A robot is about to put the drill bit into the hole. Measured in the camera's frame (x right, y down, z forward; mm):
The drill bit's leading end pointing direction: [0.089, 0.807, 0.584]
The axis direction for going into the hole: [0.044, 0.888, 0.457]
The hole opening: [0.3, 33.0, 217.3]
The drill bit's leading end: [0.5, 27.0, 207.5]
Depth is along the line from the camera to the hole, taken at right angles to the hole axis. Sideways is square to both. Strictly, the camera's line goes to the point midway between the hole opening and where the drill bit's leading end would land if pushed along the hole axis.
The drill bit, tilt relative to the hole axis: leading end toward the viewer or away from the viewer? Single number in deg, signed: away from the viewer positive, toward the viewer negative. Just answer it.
9
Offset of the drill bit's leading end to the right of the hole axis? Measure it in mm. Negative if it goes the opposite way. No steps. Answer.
0.5
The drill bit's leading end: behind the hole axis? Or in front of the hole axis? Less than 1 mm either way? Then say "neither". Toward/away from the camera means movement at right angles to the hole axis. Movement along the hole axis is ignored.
In front
